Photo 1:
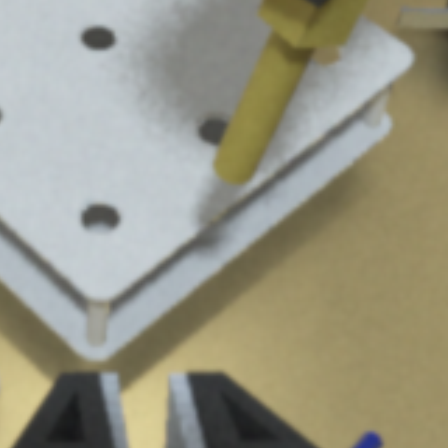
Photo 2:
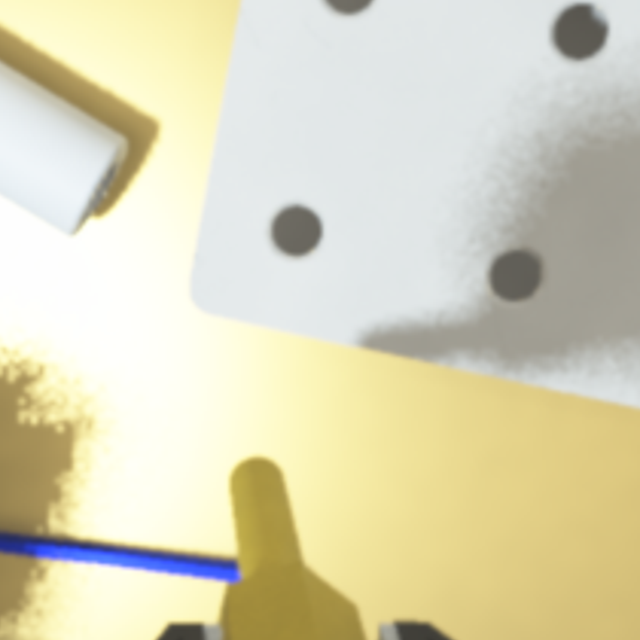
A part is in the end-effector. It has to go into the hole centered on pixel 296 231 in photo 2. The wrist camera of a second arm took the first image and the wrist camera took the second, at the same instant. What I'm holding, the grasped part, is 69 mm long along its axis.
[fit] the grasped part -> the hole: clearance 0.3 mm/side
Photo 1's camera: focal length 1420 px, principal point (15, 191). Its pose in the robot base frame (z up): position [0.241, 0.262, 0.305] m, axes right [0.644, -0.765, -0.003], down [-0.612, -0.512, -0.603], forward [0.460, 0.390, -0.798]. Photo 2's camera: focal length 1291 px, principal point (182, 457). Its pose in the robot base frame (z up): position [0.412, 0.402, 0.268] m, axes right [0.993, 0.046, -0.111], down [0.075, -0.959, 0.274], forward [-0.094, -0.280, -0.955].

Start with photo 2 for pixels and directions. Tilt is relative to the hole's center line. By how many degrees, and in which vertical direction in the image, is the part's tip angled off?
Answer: 7° up
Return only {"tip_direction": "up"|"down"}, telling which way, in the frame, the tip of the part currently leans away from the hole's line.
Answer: {"tip_direction": "up"}
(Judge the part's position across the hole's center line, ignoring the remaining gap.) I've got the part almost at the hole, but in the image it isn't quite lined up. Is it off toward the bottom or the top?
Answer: bottom
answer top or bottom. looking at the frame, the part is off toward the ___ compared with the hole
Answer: bottom
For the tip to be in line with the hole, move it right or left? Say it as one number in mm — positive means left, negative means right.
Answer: -4.1
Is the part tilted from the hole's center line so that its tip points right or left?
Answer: Left
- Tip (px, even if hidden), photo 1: (232, 169)
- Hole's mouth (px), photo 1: (100, 215)
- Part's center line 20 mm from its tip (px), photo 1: (263, 104)
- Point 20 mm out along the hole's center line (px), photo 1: (104, 164)
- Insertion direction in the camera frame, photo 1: [0.00, 0.60, 0.80]
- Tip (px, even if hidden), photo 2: (256, 480)
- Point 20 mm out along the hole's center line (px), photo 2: (293, 244)
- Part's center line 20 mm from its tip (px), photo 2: (266, 538)
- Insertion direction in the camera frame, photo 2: [0.11, -0.27, 0.96]
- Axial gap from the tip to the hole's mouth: 48.1 mm
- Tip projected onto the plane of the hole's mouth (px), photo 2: (270, 407)
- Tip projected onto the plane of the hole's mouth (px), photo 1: (207, 297)
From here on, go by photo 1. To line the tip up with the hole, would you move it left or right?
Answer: Left
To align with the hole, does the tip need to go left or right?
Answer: Left
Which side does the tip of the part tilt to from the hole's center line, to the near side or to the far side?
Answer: Near side
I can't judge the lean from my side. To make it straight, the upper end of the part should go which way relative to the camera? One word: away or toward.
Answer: toward
